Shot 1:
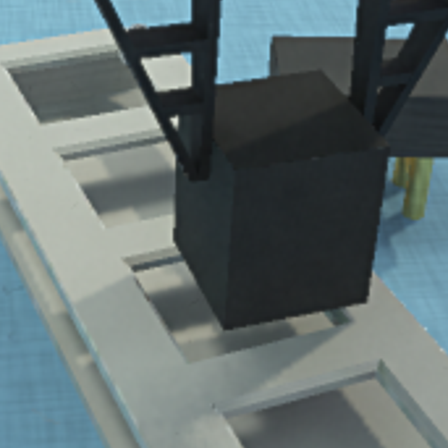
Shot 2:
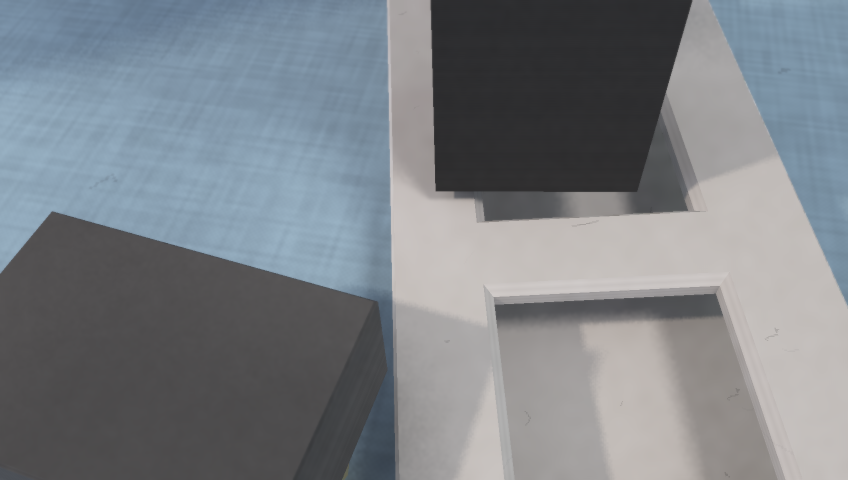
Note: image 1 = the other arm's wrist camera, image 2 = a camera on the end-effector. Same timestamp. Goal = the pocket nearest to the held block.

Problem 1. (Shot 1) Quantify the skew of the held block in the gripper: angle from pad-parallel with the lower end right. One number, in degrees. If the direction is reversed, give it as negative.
0
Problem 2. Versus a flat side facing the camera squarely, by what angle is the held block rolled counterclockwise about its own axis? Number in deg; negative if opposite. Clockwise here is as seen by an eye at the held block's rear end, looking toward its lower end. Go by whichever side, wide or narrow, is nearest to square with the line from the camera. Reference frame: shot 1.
25
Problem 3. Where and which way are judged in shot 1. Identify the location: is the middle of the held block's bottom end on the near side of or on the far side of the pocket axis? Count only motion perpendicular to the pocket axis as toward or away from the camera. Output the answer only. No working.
Far side
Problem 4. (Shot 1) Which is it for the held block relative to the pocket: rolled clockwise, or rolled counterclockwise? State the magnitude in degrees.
Clockwise, 4 degrees
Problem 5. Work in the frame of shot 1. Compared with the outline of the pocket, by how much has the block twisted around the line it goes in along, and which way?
Clockwise, 4°.
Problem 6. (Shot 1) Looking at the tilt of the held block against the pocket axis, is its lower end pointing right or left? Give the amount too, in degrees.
0 degrees
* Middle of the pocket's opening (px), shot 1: (232, 289)
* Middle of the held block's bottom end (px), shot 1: (267, 271)
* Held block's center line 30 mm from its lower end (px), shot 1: (281, 118)
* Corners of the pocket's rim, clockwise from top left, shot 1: (129, 260), (268, 229), (341, 319), (190, 357)
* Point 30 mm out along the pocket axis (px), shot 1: (243, 137)
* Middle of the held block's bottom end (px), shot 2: (530, 122)
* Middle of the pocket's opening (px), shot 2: (573, 135)
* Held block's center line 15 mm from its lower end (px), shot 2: (540, 30)
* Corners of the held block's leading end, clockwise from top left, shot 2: (438, 63), (612, 62), (636, 192), (435, 192)
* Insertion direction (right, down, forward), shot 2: [0.03, 0.61, 0.79]
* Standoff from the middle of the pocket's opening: 2 mm
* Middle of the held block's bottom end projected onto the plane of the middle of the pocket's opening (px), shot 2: (528, 135)
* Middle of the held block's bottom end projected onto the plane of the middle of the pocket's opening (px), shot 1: (266, 282)
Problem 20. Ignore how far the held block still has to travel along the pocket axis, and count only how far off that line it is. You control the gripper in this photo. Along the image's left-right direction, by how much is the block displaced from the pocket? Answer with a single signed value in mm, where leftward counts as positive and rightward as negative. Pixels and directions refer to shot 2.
+6 mm
